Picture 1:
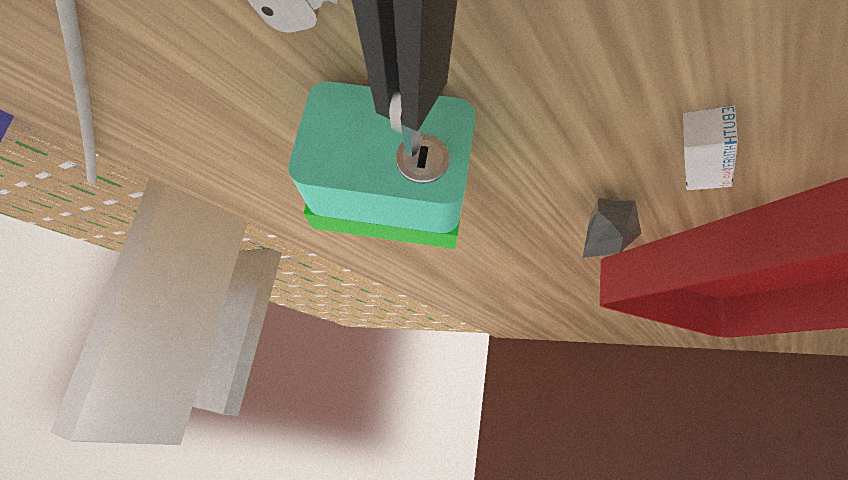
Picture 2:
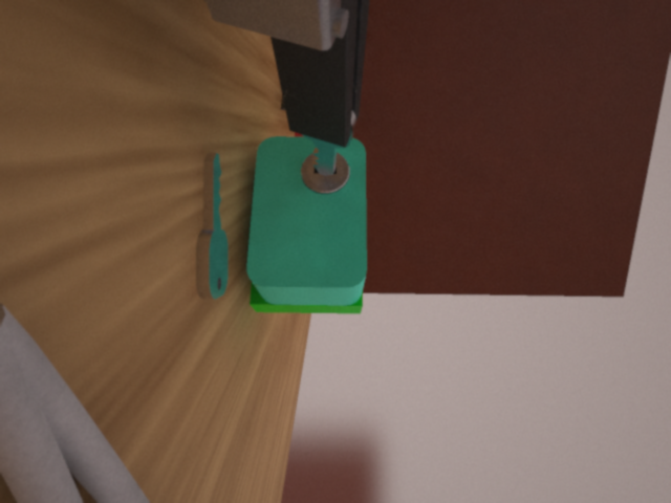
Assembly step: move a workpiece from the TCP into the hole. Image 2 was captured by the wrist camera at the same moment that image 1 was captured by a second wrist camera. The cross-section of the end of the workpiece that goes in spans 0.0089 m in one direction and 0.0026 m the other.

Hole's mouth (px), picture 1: (422, 157)
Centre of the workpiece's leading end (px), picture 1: (414, 149)
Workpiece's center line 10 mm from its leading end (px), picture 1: (414, 135)
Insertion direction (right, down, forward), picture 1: [0.00, 0.34, 0.94]
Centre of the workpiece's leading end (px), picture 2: (323, 172)
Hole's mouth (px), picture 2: (325, 170)
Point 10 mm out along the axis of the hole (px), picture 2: (324, 157)
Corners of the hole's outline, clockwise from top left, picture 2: (313, 166), (336, 167), (336, 173), (313, 173)
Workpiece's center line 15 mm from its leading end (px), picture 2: (323, 151)
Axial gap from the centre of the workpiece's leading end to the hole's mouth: 0.004 m
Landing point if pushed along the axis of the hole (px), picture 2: (323, 176)
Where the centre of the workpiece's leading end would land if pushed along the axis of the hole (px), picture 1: (415, 154)
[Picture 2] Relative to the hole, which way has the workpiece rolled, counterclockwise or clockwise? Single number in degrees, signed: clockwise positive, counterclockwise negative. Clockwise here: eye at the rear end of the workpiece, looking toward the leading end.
19
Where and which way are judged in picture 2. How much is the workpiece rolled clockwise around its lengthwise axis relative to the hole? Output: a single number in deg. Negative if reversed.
19
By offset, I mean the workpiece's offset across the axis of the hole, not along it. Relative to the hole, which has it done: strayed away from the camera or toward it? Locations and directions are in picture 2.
toward
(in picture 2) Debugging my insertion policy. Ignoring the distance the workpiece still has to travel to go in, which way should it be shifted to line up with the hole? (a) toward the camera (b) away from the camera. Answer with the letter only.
b
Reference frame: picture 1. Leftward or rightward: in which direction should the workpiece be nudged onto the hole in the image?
Rightward
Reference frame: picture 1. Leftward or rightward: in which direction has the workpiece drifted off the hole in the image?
Leftward
